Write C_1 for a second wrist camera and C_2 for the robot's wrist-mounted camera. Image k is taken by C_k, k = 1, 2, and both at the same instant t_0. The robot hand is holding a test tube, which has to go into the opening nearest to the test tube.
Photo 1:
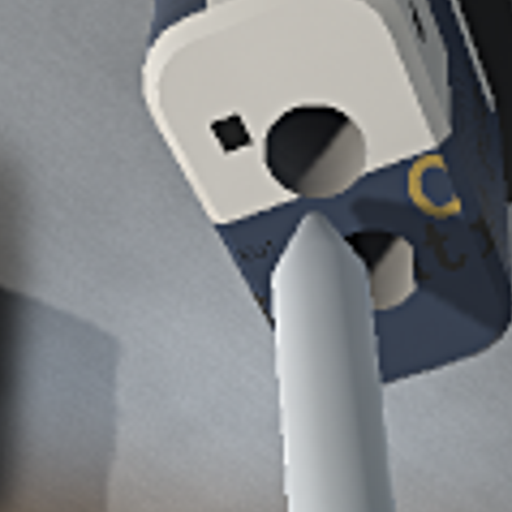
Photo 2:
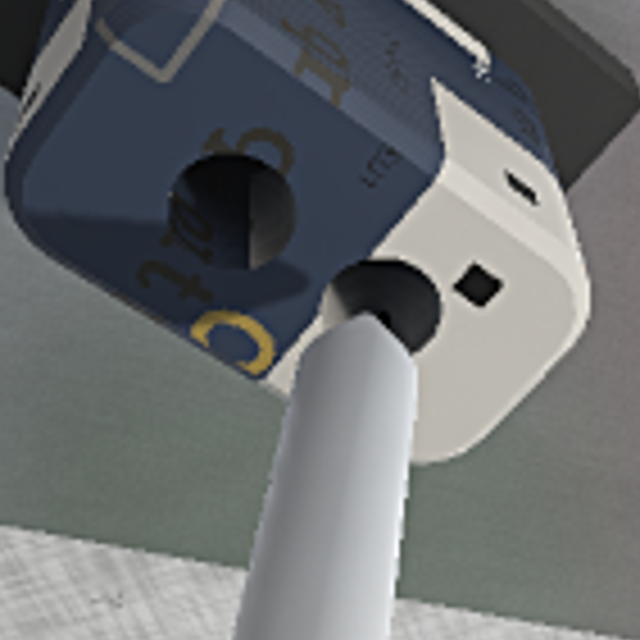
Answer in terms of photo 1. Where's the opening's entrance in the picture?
(315, 152)
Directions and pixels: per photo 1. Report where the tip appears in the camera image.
(314, 221)
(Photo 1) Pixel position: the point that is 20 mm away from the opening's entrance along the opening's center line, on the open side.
(310, 259)
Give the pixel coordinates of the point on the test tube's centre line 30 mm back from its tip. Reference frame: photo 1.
(333, 421)
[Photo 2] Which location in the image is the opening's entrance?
(381, 311)
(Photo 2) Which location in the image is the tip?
(366, 326)
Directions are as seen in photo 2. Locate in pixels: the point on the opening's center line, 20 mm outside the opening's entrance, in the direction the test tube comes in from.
(394, 431)
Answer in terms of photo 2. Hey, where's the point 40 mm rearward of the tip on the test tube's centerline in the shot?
(319, 594)
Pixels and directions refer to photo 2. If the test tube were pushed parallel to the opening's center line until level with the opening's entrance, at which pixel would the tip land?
(362, 282)
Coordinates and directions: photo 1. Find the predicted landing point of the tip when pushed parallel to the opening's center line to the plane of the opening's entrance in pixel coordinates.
(316, 181)
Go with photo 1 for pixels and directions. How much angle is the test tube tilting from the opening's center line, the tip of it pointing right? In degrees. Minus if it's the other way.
-5
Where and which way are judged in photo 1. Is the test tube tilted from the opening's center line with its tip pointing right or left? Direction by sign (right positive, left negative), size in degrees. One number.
-5
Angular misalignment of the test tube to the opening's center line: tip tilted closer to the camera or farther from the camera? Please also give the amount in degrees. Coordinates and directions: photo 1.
Closer, 6°
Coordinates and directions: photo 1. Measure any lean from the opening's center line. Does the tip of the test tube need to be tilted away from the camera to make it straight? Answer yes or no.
yes
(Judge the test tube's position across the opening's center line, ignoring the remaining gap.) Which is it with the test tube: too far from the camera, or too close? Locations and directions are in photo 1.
Too far from the camera, 4 mm.
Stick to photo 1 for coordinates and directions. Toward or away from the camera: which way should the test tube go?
Toward the camera
